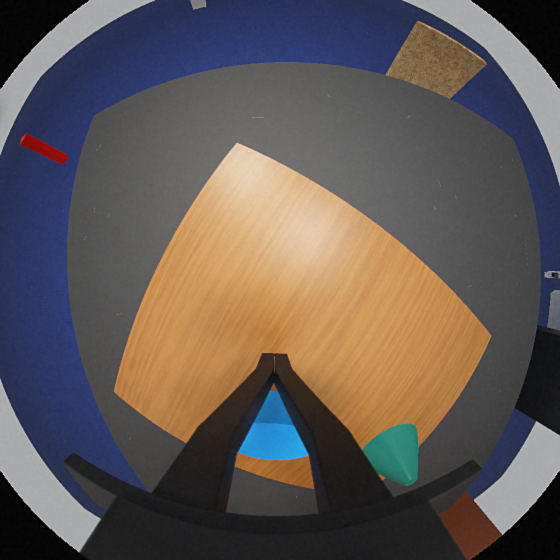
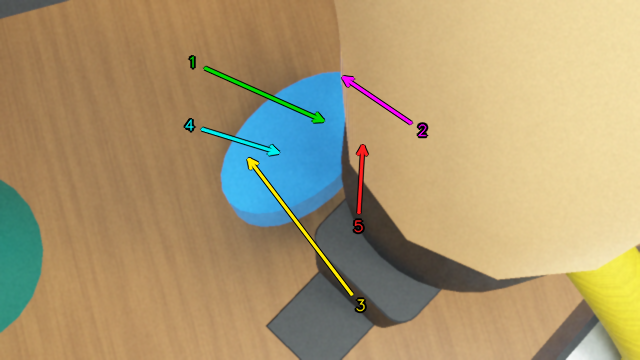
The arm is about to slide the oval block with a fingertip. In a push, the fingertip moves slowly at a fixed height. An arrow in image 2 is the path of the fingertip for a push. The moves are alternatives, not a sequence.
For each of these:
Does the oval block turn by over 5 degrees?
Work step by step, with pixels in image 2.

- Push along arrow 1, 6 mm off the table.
Center of mass: (299, 152)
Path: (205, 68) to (322, 120)
Looking along the push, its line passes 19 mm left of the center of mass.
Pushing on the left turns it clockwise.
Answer: Yes.

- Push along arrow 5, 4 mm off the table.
Center of mass: (299, 152)
Path: (358, 212) to (362, 146)
Looking along the push, its line passes 26 mm right of the center of mass.
Pushing on the right turns it counterclockwise.
Answer: Yes.
